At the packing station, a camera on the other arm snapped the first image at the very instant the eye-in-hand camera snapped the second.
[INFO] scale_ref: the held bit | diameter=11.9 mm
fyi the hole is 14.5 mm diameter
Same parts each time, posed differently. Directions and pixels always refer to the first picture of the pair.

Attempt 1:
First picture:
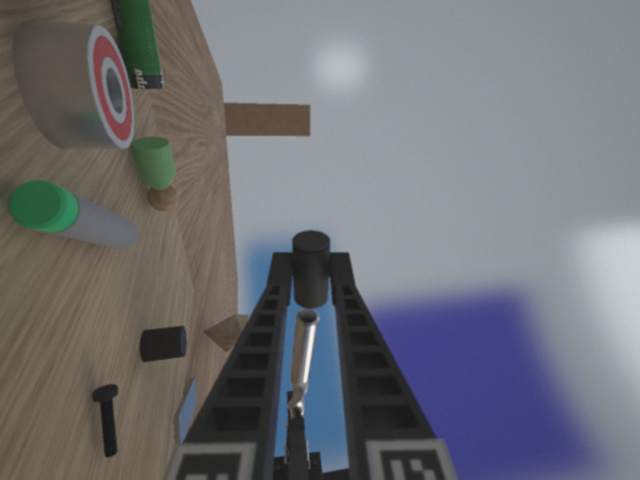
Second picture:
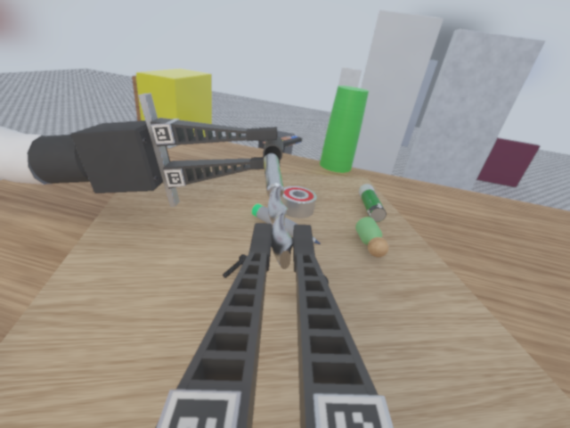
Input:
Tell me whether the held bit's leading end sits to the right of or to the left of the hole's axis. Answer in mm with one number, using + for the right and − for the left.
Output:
-2

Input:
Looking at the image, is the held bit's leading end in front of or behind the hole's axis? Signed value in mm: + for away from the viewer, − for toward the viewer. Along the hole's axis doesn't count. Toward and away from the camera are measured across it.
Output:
-1

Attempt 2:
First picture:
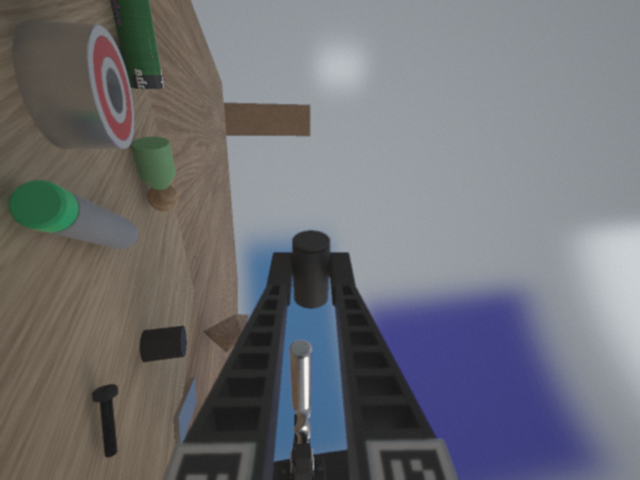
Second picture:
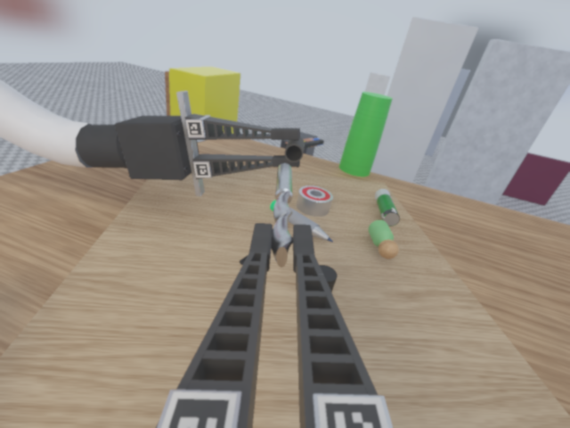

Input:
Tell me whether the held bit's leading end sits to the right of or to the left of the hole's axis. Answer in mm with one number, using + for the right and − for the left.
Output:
-5

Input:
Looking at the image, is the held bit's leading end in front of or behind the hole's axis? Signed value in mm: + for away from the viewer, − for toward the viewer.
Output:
-5

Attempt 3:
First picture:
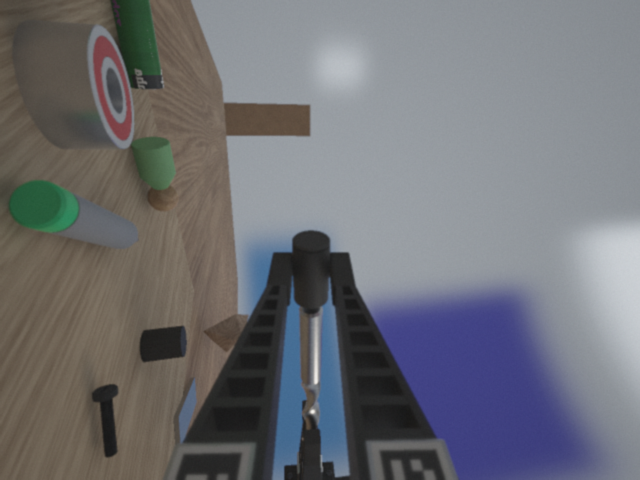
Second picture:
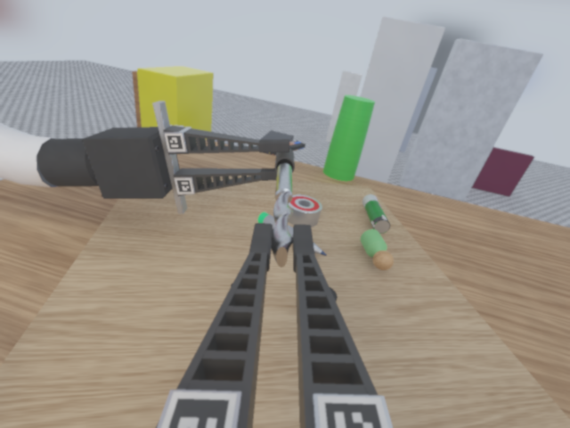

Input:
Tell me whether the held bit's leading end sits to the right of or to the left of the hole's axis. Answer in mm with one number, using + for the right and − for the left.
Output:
0

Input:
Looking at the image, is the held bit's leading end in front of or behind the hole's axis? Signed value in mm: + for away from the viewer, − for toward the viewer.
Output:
0

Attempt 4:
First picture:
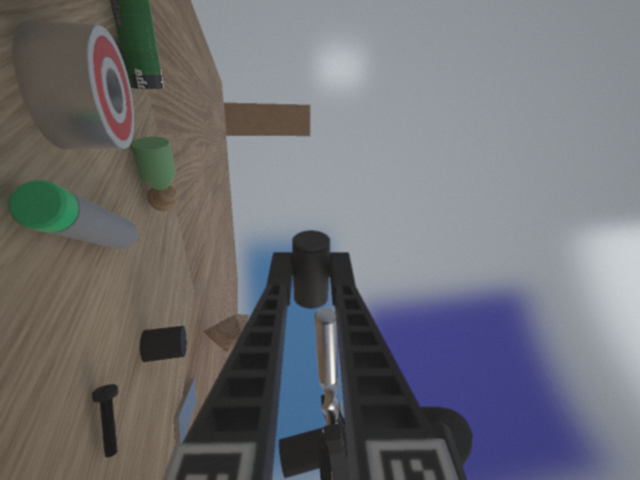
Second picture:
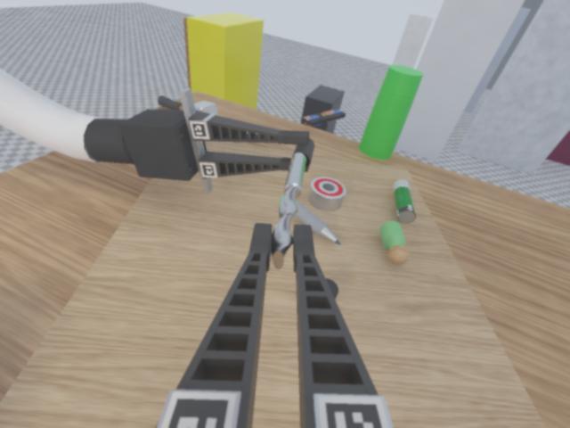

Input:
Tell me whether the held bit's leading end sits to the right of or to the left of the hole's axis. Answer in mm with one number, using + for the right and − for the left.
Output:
7

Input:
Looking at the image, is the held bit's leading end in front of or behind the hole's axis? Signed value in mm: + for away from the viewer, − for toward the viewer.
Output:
0

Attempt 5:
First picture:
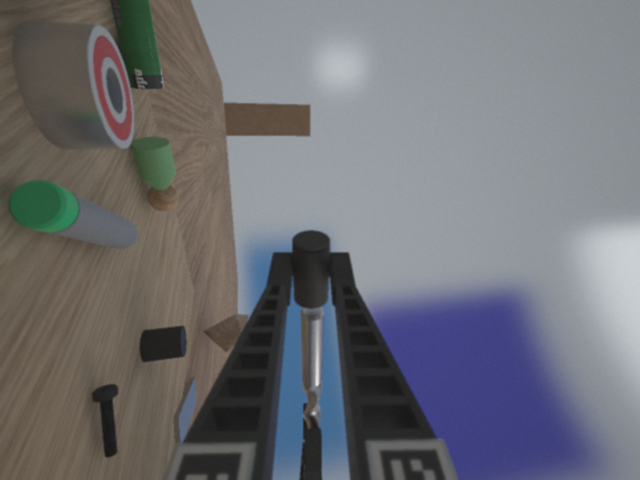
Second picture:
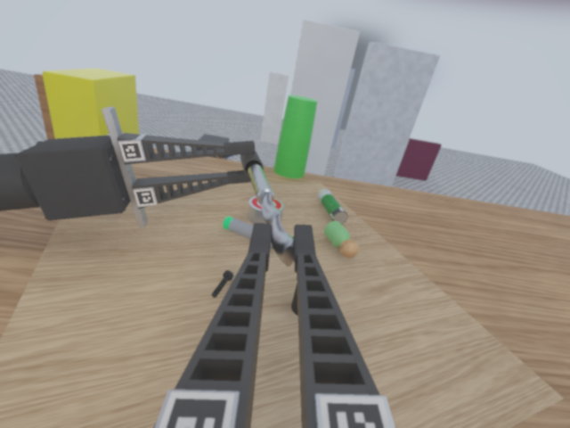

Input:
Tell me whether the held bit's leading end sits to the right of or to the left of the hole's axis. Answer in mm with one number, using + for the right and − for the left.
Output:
1

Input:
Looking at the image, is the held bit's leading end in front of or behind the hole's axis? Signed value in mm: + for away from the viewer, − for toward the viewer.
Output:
0
